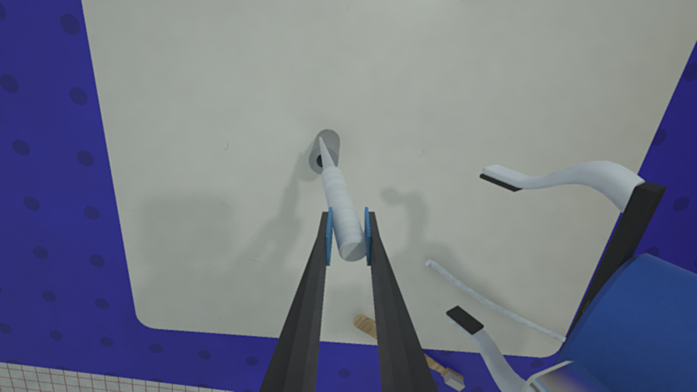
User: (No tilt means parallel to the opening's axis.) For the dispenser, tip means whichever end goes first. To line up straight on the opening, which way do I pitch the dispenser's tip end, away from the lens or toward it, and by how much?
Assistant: Away from the lens, 5°
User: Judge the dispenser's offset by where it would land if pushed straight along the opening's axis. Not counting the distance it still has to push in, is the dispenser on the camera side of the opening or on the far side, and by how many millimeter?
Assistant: On the camera side, 17.5 mm.
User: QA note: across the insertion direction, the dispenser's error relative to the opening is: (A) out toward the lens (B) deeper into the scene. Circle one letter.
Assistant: A
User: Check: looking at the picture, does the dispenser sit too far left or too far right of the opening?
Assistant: Too far left
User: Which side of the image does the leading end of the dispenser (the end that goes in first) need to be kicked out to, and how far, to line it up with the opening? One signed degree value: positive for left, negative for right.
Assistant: -12°
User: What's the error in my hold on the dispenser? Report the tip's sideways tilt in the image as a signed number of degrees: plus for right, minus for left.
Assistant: -12°
